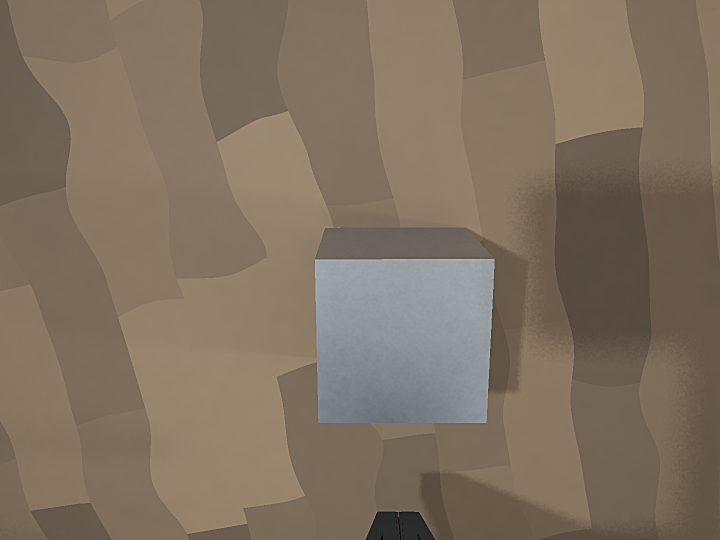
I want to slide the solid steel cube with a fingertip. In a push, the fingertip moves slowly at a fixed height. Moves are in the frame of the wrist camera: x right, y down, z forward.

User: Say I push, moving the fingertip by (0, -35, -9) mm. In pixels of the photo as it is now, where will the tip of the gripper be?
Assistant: (398, 392)

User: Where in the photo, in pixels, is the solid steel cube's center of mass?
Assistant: (398, 316)

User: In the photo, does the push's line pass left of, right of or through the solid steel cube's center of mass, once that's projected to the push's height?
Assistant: Through it

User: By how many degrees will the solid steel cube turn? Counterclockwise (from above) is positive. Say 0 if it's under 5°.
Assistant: 0
